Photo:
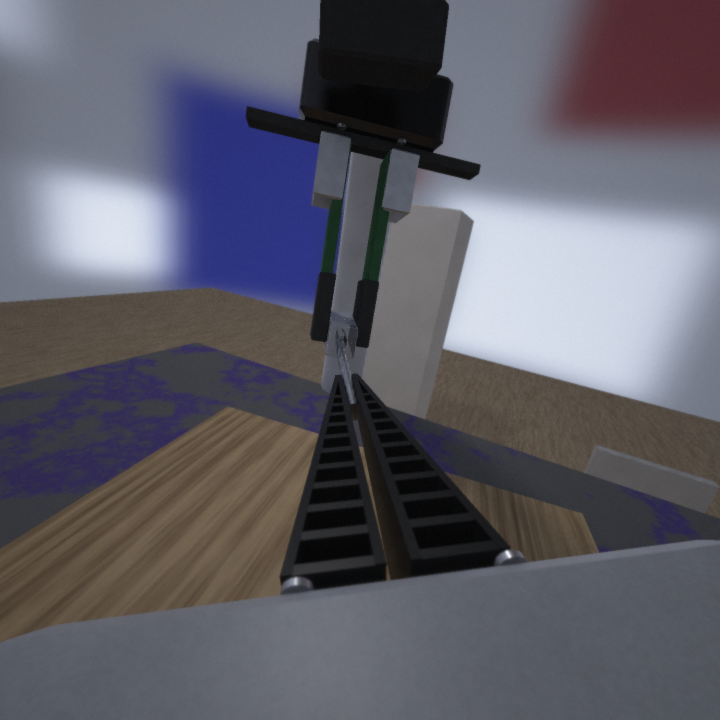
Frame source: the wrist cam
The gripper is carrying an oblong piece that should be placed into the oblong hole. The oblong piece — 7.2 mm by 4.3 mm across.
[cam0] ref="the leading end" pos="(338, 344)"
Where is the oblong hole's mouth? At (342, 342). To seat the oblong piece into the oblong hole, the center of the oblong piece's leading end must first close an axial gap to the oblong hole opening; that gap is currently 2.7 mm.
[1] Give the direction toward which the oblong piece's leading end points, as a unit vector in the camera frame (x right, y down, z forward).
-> [-0.13, -0.36, 0.92]
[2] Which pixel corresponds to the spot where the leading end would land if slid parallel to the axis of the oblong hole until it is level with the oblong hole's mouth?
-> (338, 343)
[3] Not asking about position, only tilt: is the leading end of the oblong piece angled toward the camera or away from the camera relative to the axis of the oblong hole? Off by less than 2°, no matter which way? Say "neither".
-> neither
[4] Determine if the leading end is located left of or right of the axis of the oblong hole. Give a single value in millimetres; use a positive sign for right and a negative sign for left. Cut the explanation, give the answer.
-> -2.0
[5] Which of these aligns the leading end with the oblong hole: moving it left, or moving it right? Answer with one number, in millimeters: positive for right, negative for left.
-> 2.0
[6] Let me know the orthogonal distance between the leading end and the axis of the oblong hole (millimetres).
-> 2.0
